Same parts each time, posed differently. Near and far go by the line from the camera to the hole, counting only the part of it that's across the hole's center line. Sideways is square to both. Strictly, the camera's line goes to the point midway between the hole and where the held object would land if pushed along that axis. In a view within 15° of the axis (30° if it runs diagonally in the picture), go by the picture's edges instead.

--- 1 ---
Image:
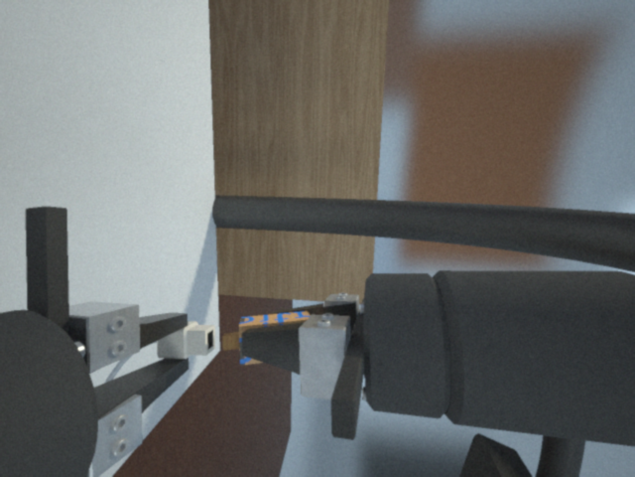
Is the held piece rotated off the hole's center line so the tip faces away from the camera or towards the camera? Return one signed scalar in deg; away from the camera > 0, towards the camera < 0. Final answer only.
-17
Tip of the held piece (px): [223, 341]
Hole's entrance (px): [210, 339]
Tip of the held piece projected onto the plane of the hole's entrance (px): [209, 341]

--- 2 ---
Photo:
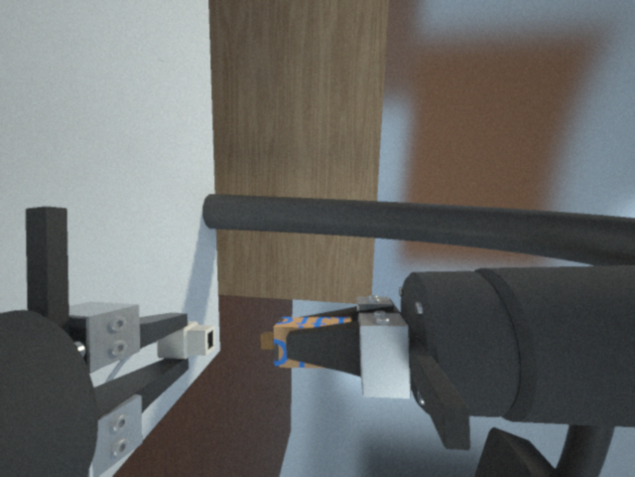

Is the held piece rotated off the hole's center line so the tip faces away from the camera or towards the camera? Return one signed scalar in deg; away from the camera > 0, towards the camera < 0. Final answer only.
0
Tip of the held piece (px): [262, 340]
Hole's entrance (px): [210, 339]
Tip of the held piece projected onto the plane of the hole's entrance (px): [210, 339]

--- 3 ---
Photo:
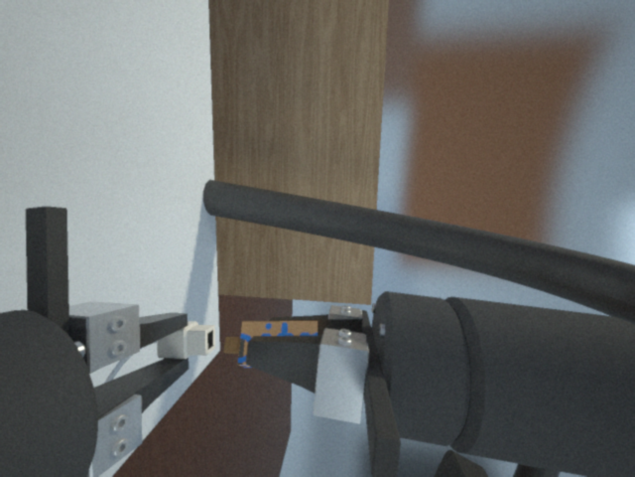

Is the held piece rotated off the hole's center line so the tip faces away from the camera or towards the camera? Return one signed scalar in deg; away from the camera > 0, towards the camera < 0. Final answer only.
-10
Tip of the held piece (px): [225, 345]
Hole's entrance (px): [210, 339]
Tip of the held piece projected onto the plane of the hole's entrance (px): [204, 344]

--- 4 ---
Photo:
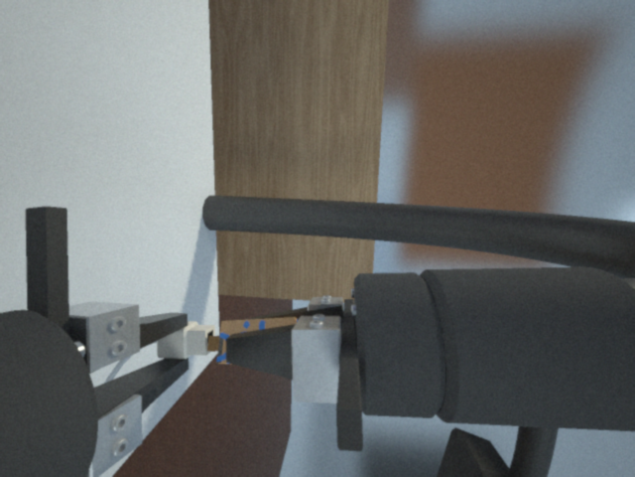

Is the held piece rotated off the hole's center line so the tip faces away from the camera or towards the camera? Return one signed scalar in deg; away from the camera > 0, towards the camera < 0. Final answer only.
-1
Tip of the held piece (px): [209, 343]
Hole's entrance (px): [210, 339]
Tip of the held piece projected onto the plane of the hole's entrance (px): [207, 343]

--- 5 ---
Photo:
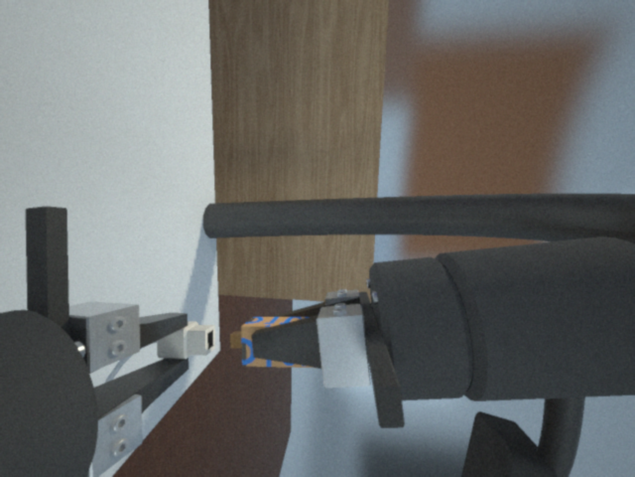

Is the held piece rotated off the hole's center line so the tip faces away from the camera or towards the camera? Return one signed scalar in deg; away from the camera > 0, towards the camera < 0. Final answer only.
0
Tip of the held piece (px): [232, 339]
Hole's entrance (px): [210, 339]
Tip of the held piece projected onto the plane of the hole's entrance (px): [210, 339]

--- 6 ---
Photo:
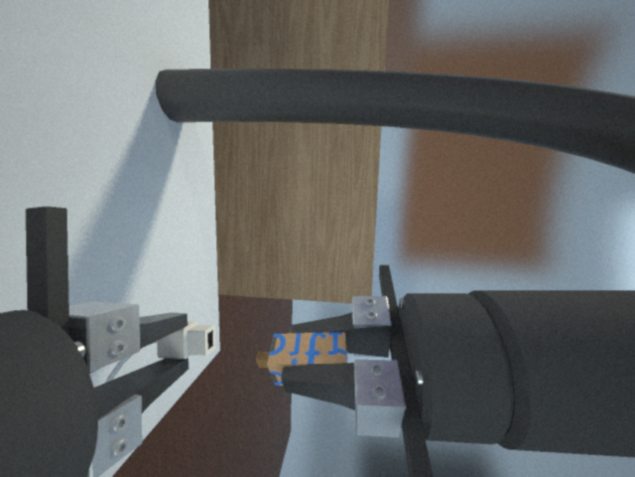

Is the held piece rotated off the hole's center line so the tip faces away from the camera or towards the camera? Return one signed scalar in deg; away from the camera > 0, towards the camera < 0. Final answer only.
1
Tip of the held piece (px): [258, 359]
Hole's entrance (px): [210, 339]
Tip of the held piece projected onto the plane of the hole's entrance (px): [211, 358]

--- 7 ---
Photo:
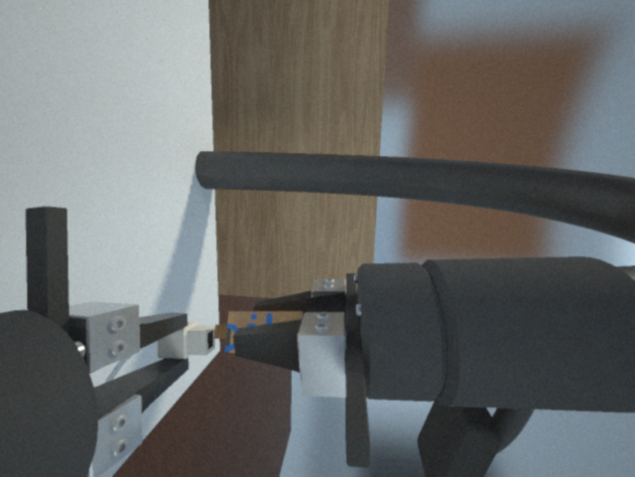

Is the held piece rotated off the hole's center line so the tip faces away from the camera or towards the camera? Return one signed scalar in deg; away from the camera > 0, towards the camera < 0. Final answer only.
-5
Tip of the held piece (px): [216, 331]
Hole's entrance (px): [210, 339]
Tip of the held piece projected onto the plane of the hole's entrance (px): [210, 331]
